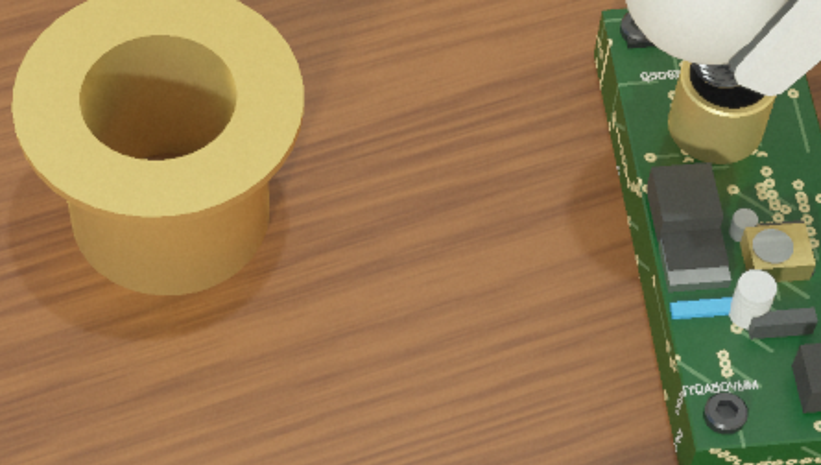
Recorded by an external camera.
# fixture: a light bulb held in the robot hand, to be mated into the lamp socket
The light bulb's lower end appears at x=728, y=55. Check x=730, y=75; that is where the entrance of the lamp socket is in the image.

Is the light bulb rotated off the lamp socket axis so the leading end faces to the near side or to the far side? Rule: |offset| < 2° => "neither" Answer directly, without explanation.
far side

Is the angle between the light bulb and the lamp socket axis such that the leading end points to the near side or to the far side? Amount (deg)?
16° to the far side

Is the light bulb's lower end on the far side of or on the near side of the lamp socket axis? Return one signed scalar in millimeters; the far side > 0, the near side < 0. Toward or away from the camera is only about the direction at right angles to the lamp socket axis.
-0.5

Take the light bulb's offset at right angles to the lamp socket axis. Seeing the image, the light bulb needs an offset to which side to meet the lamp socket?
The right

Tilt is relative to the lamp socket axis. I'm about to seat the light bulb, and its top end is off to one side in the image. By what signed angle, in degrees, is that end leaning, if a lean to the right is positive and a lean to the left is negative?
-11°

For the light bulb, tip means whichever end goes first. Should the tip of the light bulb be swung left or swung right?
It should be swung left.
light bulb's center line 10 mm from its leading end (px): x=724, y=26
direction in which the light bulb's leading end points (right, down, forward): [0.26, 0.27, 0.93]
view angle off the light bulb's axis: 27°
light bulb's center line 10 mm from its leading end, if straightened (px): x=740, y=14
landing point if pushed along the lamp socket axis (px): x=722, y=76
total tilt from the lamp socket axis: 20°
